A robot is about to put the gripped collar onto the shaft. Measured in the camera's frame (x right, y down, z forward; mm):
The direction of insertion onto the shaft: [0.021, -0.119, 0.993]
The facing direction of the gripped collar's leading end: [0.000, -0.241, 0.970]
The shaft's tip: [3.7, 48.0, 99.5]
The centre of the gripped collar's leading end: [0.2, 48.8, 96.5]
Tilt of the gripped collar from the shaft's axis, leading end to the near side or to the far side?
Near side

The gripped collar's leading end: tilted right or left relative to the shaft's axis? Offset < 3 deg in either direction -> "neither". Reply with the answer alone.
neither

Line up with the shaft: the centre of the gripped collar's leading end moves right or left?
Right

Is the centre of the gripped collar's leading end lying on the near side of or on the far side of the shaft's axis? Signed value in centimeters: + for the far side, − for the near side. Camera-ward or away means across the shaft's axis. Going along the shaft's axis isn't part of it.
0.0
